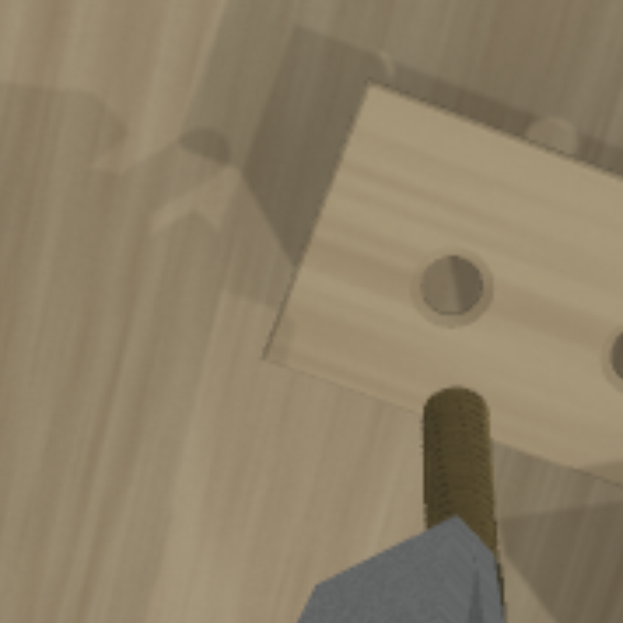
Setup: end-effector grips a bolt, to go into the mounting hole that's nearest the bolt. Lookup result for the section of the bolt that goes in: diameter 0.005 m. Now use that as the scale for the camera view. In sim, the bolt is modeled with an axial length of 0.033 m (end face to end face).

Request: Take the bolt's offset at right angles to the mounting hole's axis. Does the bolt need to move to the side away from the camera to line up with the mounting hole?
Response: Yes
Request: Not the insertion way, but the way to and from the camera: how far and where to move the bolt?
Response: 3 mm farther from the camera
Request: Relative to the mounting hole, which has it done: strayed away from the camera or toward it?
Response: toward
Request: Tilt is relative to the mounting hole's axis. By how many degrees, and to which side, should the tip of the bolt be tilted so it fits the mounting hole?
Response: 4° to the left
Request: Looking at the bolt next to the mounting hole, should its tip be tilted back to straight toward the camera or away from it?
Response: Its tip should be tilted back away from the camera.
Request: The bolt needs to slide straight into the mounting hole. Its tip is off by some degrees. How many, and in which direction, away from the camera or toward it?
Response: 19 degrees, toward the camera.
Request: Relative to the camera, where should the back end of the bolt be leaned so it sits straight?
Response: Toward the camera
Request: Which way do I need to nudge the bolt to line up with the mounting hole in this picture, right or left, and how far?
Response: Right, 1 mm
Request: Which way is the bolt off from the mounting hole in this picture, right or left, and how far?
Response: Left, 1 mm
